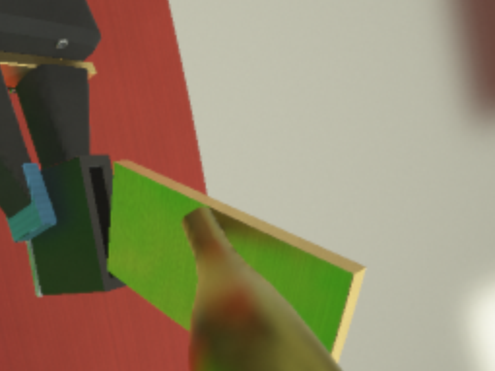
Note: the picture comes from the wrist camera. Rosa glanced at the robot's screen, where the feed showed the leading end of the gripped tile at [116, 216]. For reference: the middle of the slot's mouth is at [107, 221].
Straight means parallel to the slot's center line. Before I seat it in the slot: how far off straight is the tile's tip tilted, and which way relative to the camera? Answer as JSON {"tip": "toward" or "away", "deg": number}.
{"tip": "away", "deg": 15}
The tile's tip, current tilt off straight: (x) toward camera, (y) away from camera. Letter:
y
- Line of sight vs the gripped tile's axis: 41 degrees
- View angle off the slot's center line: 46 degrees
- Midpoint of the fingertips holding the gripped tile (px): [233, 281]
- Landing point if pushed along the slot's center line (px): [91, 222]
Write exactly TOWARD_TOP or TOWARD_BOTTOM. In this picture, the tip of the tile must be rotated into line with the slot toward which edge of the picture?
TOWARD_BOTTOM
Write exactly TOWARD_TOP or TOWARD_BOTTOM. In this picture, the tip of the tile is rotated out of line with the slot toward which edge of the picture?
TOWARD_TOP
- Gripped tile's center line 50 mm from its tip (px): [239, 290]
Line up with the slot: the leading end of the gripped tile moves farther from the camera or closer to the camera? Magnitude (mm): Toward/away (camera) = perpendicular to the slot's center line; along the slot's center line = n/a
Farther, 6.8 mm
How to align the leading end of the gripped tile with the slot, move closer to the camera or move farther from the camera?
Farther
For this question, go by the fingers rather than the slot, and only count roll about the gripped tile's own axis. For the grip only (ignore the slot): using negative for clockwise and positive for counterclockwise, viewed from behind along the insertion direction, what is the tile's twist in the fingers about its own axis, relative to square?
-30°
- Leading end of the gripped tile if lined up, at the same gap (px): [132, 215]
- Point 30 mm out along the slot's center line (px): [181, 204]
